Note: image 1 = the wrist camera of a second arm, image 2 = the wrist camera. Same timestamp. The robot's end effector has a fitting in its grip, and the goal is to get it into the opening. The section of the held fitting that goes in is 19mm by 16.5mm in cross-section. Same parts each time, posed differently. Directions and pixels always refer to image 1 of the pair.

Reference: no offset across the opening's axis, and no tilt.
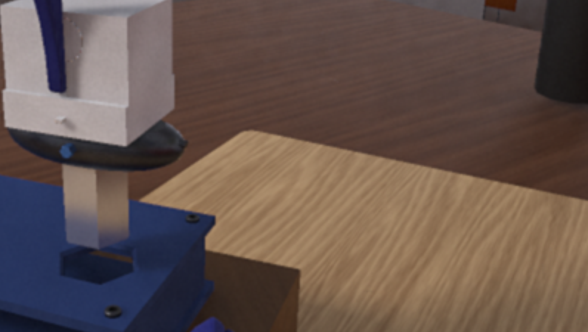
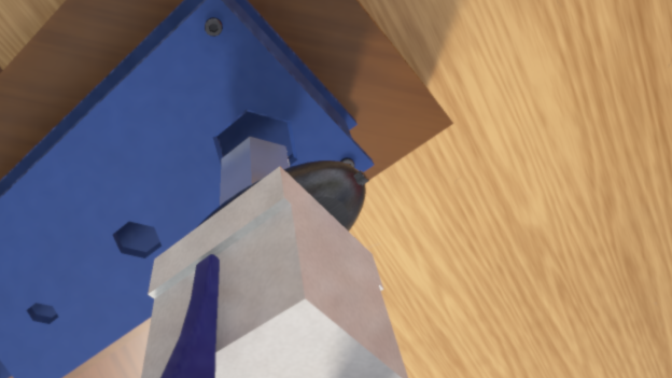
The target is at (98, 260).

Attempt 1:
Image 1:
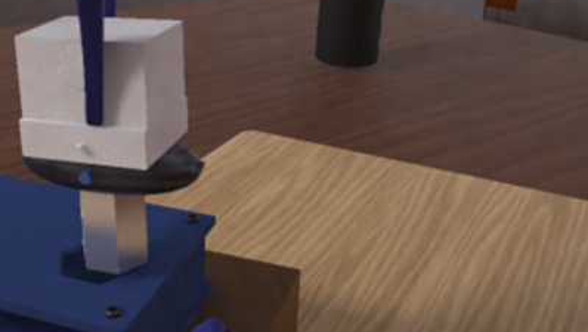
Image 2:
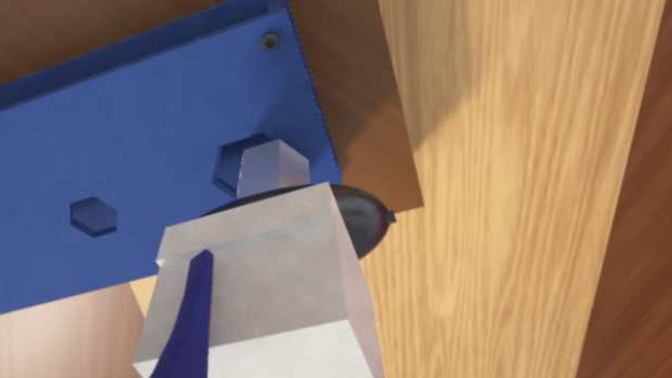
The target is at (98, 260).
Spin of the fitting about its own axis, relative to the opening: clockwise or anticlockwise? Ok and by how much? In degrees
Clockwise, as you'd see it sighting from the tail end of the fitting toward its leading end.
2 degrees anticlockwise

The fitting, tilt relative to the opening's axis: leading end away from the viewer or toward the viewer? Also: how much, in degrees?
2 degrees toward

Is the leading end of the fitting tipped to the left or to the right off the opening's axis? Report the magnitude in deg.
2 degrees right

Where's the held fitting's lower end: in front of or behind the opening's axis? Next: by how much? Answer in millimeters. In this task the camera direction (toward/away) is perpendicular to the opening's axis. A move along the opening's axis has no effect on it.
2 mm in front
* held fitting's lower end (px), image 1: (115, 257)
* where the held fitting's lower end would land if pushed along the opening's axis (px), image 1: (115, 264)
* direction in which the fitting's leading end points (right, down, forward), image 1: [0.03, 0.95, 0.32]

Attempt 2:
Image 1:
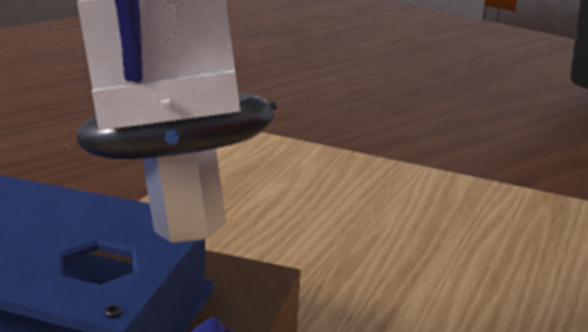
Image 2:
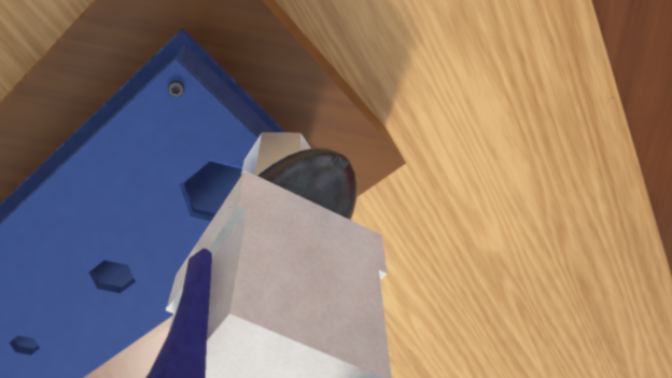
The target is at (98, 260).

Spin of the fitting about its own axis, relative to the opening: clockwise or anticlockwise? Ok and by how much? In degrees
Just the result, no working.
21 degrees anticlockwise

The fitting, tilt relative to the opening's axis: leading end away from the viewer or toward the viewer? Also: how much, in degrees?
6 degrees toward

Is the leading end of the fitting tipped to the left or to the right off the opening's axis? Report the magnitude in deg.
8 degrees right

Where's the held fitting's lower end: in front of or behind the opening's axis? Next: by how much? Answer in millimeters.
8 mm in front
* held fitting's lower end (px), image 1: (190, 228)
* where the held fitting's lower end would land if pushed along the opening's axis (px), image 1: (190, 273)
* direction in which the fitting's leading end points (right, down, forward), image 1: [0.15, 0.96, 0.25]

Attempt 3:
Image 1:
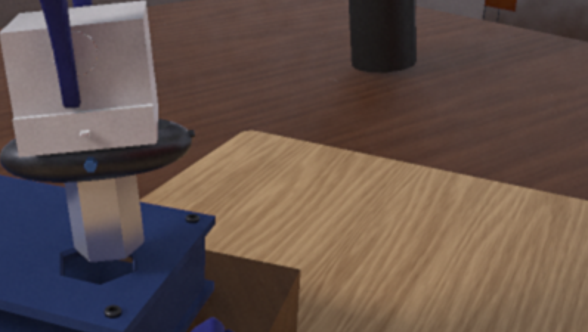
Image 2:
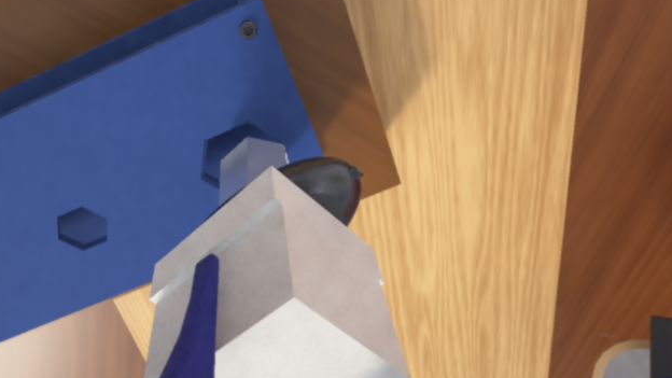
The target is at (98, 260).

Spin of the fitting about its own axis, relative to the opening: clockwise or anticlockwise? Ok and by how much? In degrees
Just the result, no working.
23 degrees anticlockwise

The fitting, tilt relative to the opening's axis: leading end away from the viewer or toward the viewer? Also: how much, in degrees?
3 degrees toward

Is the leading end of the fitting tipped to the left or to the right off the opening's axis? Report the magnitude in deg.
5 degrees right

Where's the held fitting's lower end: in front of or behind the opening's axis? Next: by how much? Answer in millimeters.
2 mm in front
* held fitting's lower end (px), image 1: (109, 246)
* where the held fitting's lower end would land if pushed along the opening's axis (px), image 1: (110, 263)
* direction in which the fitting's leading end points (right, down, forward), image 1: [0.10, 0.95, 0.31]

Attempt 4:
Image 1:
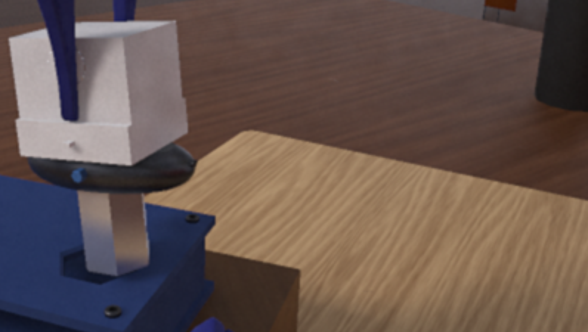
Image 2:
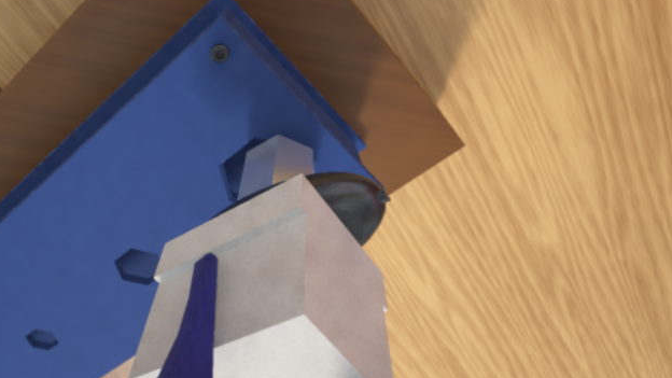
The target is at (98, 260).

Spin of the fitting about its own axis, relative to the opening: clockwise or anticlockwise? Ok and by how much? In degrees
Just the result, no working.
5 degrees clockwise

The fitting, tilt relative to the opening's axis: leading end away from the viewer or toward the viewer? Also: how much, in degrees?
6 degrees toward

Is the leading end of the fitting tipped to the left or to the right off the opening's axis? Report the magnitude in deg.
4 degrees right

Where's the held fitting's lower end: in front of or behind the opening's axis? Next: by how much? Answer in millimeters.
3 mm in front
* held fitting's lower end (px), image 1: (118, 261)
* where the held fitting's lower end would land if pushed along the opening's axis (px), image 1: (119, 265)
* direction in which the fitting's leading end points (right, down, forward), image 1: [0.08, 0.97, 0.25]

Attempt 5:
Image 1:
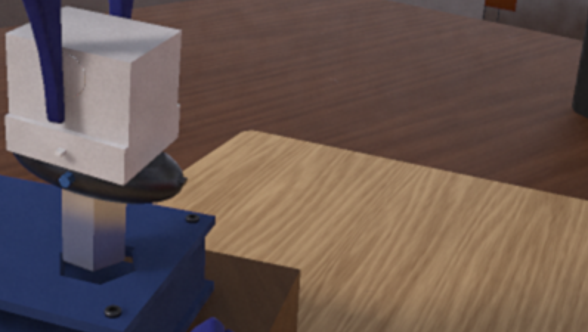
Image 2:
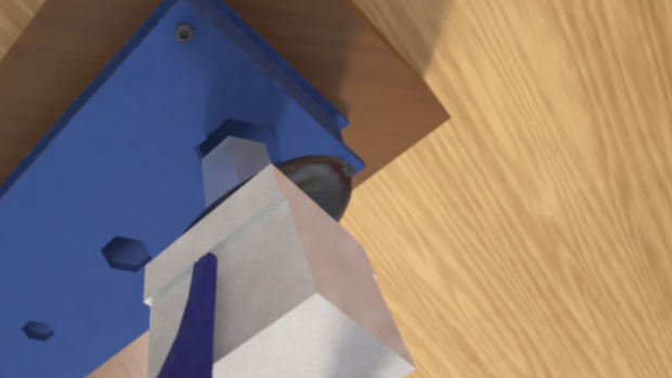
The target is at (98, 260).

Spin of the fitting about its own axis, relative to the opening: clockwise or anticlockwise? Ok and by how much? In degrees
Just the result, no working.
3 degrees clockwise

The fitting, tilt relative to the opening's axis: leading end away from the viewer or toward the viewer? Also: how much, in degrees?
6 degrees away

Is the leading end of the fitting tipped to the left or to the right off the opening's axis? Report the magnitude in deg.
2 degrees left

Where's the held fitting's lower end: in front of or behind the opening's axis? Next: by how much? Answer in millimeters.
1 mm behind
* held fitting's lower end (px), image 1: (94, 251)
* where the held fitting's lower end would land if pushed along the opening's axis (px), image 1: (94, 260)
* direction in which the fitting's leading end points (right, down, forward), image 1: [-0.05, 0.90, 0.44]
